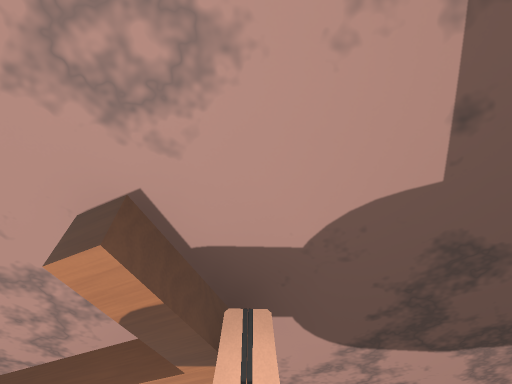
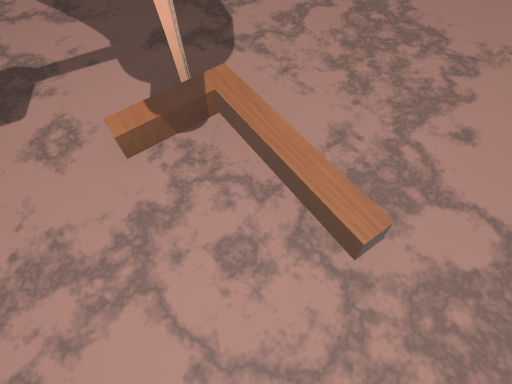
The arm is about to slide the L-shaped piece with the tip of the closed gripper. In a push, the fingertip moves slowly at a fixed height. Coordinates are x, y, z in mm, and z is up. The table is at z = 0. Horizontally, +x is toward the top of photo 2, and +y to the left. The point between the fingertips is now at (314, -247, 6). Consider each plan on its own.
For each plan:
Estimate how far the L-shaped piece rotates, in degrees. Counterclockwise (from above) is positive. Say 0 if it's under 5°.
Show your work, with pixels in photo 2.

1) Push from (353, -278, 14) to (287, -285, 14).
Center of mass: (241, 136)
Path: (231, 43) to (238, 102)
The line of the push goes through the center of mass.
The fingertip meets that side 61° from head-on, so it slides along it, and the force ends up right of the center of mass.
That turns it counterclockwise.
Answer: 10

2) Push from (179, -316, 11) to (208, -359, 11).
Center of mass: (241, 136)
Path: (294, 259) to (370, 205)
Looking along the push, its line passes 83 mm right of the center of mass.
Pushing on the right turns it counterclockwise.
Answer: 15

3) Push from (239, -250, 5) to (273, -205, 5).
Center of mass: (241, 136)
Path: (179, 171) to (120, 132)
Looking along the push, its line passes 41 mm left of the center of mass.
Pushing on the left turns it clockwise.
Answer: -15

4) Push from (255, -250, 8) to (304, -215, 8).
Center of mass: (241, 136)
Path: (181, 147) to (142, 95)
Looking along the push, its line passes 35 mm left of the center of mass.
Pushing on the left turns it clockwise.
Answer: -17

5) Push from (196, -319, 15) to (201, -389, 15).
Center of mass: (241, 136)
Path: (298, 224) to (434, 212)
Looking along the push, its line passes 67 mm right of the center of mass.
Pushing on the right turns it counterclockwise.
Answer: 18

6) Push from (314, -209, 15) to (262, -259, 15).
Center of mass: (241, 136)
Path: (133, 79) to (195, 131)
Looking along the push, its line passes 20 mm right of the center of mass.
Pushing on the right turns it counterclockwise.
Answer: 13
